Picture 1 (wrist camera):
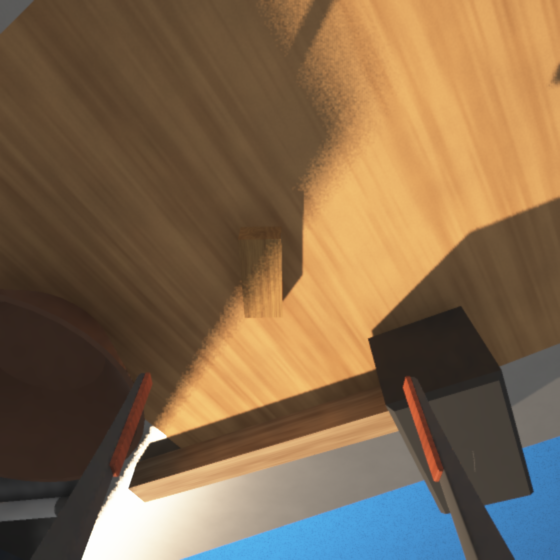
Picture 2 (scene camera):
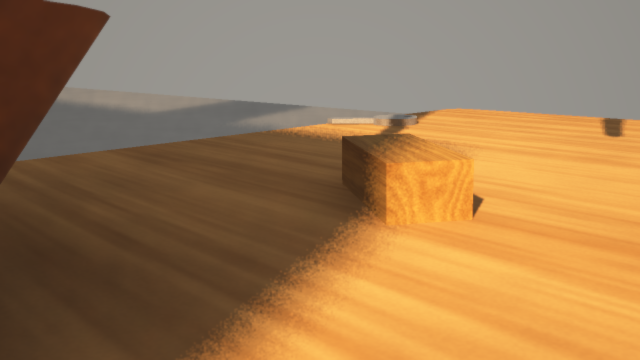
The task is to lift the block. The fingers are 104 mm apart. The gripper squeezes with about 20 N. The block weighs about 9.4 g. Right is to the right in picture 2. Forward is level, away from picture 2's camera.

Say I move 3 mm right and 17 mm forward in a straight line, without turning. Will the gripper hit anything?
No
